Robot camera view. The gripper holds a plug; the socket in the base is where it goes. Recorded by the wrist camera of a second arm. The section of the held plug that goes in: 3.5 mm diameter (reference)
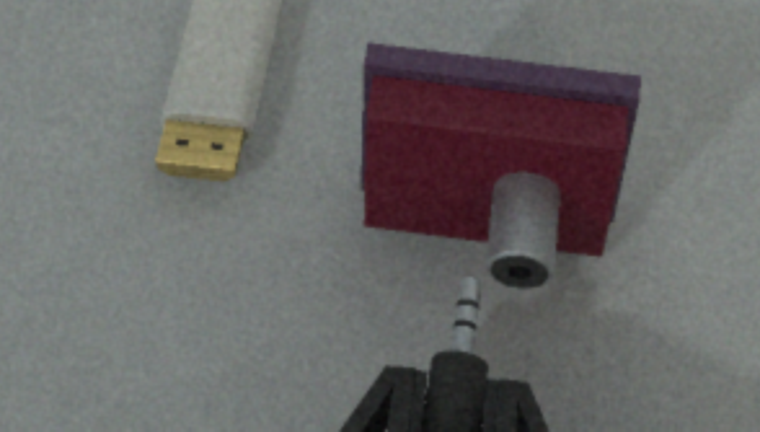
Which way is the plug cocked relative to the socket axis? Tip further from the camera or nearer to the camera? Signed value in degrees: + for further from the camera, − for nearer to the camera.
-3
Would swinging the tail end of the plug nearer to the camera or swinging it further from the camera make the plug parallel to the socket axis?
Nearer
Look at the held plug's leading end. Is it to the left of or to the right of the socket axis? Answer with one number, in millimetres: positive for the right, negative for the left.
-7.4
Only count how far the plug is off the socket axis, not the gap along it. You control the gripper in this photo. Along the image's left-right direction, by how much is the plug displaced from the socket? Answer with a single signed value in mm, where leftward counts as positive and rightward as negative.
+7.4 mm
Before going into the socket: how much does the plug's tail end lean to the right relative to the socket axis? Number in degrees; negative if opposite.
-1
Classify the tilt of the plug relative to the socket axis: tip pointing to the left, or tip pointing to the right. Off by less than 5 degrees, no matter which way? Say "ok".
ok
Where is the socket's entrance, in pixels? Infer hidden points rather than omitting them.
(519, 272)
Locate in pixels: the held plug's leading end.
(471, 279)
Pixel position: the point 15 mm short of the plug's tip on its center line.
(459, 370)
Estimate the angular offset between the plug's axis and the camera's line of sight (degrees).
63
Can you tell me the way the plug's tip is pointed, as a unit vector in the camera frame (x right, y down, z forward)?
[0.14, -0.72, 0.68]
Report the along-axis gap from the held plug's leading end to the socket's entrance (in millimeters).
2.9
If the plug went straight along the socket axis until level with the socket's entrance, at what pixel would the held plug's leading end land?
(473, 263)
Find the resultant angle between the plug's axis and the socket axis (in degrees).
4
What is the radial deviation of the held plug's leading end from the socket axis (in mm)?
7.4
